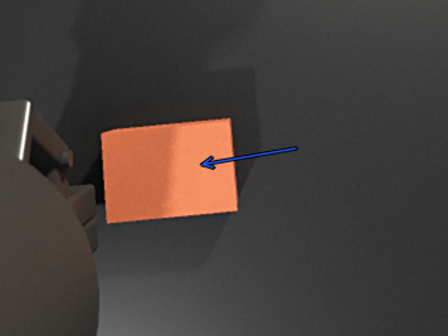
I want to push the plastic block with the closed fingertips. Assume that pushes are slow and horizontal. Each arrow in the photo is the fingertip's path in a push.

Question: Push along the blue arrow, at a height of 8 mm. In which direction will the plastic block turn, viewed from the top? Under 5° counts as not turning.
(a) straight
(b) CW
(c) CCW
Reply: a
